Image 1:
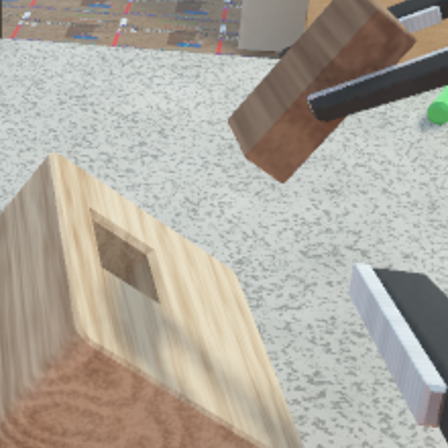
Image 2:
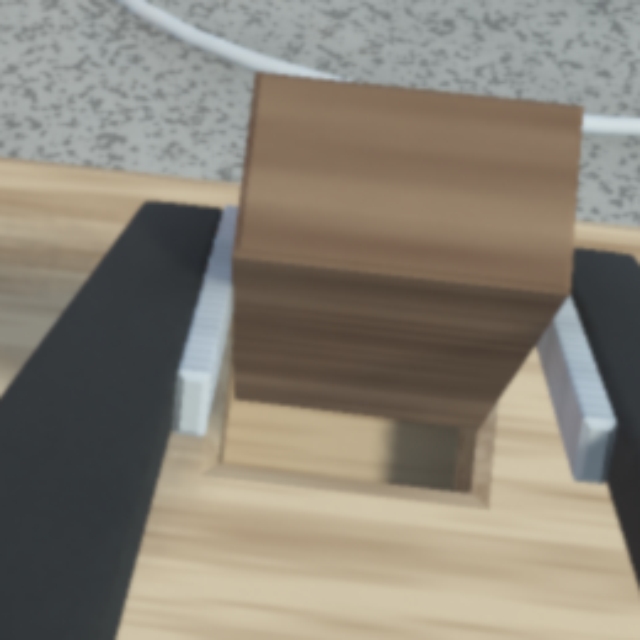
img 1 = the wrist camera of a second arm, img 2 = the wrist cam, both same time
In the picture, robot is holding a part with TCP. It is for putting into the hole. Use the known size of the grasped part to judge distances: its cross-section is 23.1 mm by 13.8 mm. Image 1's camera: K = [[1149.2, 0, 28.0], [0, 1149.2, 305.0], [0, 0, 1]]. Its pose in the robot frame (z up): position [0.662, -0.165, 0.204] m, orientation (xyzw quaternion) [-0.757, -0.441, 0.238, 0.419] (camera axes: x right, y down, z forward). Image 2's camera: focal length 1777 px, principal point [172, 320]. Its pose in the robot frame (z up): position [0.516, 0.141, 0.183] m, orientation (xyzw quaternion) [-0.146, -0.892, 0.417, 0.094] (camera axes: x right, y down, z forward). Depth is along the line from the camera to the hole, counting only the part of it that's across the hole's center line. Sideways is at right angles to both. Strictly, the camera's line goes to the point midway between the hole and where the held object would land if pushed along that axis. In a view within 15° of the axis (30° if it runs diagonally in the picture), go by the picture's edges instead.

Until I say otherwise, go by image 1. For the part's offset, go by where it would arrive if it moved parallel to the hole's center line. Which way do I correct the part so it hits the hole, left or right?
left
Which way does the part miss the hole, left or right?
right
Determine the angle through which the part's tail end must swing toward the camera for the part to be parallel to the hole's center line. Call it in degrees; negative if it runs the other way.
0.0
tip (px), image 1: [253, 152]
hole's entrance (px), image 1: [129, 258]
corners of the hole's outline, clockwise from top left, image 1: [95, 213], [151, 250], [166, 305], [106, 267]
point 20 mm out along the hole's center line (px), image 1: [176, 206]
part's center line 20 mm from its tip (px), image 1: [306, 94]
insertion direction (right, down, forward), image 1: [-0.60, 0.69, 0.40]
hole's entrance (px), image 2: [354, 389]
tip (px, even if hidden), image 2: [363, 344]
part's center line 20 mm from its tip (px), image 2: [379, 287]
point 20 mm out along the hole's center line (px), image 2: [365, 349]
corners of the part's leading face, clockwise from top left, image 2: [255, 268], [485, 294], [473, 424], [240, 396]
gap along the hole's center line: 45 mm
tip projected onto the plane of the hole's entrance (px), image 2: [337, 434]
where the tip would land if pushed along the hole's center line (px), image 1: [146, 270]
